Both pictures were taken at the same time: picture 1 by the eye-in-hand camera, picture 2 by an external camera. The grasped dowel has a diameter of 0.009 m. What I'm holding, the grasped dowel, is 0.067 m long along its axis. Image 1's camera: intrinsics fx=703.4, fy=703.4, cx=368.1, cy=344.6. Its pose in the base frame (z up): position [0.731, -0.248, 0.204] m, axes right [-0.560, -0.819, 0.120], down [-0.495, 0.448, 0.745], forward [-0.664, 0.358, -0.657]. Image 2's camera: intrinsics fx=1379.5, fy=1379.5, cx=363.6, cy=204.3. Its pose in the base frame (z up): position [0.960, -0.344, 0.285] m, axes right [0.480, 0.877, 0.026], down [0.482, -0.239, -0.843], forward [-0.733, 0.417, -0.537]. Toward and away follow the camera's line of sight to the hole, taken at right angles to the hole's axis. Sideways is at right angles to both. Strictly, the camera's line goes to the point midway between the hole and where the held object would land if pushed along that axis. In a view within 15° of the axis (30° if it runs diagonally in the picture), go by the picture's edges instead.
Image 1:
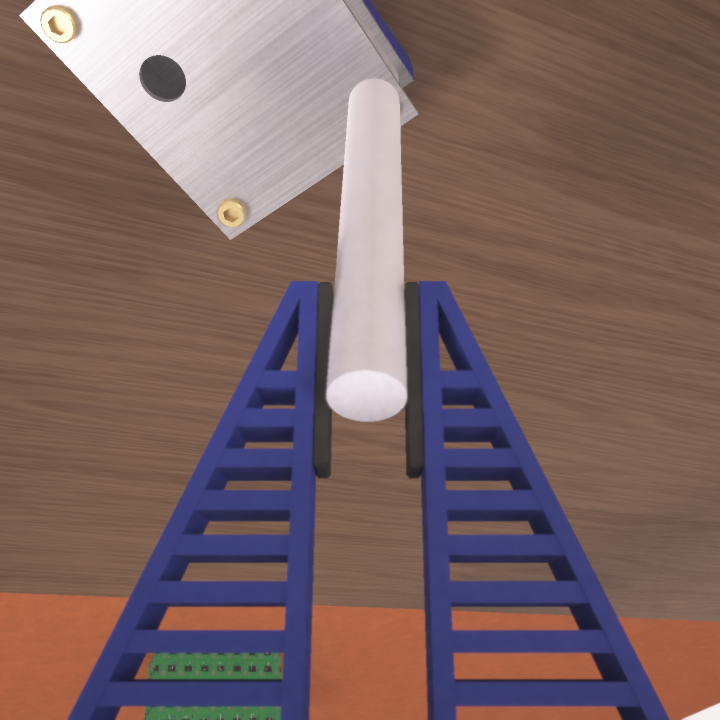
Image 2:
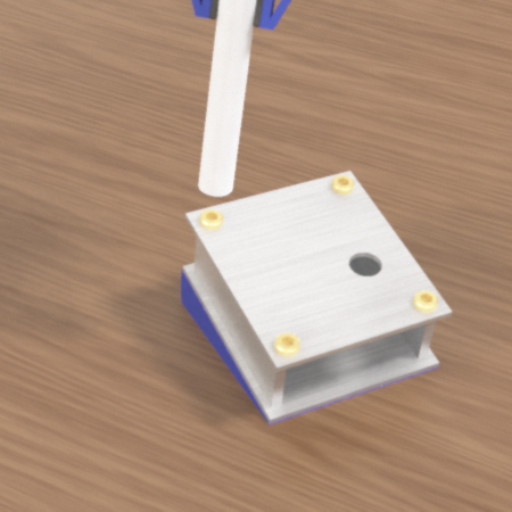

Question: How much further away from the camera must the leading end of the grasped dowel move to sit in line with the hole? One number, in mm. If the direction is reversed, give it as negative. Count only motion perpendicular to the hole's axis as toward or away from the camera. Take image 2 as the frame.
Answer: -0.2

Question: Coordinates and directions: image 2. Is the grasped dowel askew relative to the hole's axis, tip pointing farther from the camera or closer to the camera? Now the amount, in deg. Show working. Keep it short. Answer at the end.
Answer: If it were straight, the grasped dowel would be seen about 47° from end-on
It's seen about 55° from end-on
Its tail end leans 55 - 47 = 8° farther from the camera, so its tip points closer to the camera
Answer: closer, 8°

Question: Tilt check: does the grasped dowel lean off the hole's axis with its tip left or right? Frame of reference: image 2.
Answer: left

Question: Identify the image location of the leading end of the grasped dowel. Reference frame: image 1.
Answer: (374, 102)

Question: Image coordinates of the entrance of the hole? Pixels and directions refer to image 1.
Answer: (162, 79)

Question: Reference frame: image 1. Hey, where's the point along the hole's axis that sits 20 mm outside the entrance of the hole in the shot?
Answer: (137, 115)

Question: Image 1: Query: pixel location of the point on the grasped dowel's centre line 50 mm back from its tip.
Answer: (369, 293)

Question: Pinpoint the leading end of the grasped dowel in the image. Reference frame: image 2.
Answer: (215, 186)

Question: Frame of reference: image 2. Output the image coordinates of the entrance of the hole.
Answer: (365, 264)

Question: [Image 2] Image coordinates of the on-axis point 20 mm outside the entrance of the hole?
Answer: (374, 212)

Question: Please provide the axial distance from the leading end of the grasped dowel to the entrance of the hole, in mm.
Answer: 22.1 mm

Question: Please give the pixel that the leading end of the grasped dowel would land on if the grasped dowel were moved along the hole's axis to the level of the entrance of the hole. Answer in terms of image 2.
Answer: (211, 244)

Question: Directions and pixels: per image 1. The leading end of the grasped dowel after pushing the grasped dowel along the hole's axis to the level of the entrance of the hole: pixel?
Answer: (373, 64)

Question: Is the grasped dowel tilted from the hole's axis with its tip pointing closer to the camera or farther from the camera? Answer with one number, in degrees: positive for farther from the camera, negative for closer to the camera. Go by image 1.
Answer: -8
